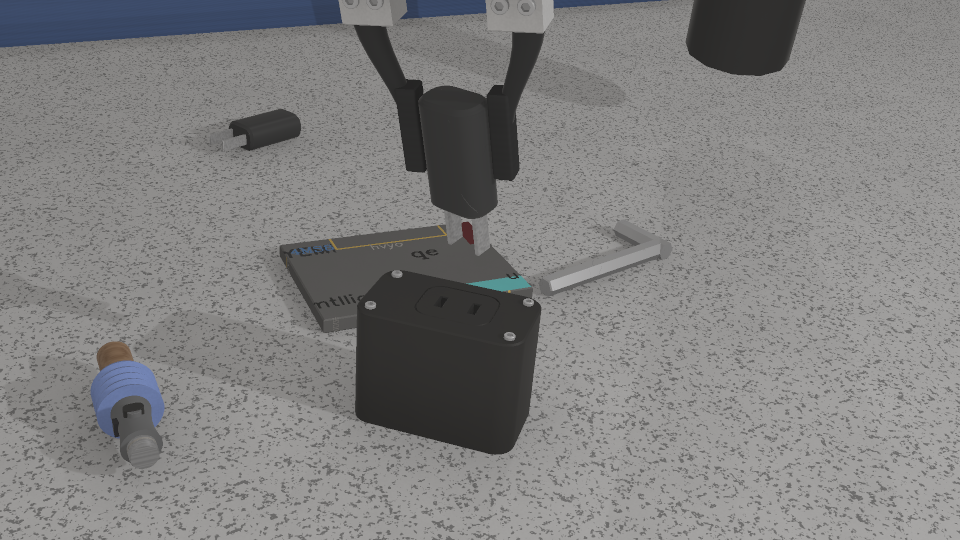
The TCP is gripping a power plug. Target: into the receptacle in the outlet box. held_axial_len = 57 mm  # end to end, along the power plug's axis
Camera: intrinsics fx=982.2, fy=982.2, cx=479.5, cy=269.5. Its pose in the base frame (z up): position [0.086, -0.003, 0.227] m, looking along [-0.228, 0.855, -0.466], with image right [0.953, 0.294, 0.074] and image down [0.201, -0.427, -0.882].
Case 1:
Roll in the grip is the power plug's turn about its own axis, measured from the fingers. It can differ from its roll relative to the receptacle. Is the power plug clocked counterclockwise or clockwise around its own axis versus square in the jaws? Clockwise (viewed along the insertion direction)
clockwise
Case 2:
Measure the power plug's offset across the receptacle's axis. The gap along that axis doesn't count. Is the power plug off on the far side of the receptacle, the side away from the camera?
No
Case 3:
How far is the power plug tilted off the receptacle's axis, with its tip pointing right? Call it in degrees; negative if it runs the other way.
9
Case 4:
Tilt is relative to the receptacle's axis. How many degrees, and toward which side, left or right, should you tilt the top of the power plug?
9 degrees, right
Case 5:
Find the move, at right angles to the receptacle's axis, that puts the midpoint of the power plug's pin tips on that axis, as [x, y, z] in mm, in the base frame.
[-2.9, 1.2, 0.0]
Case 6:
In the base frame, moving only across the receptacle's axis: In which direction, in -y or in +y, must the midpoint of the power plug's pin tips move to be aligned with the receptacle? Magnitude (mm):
+y, 1 mm
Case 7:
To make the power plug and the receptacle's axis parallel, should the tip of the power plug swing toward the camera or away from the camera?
toward
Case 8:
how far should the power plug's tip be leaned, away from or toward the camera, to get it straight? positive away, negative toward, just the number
-8°
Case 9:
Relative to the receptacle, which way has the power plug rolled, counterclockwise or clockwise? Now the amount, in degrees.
clockwise, 23°
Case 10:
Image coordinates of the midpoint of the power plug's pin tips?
[469, 246]
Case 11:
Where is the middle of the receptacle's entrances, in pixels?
[457, 305]
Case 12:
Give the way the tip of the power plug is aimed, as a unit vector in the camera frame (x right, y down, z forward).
[0.08, 0.81, 0.58]
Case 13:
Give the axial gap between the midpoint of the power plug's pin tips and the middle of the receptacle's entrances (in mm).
25 mm
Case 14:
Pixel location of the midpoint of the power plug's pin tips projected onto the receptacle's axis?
[462, 243]
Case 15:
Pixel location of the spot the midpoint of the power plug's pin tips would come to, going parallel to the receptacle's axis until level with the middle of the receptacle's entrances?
[464, 308]
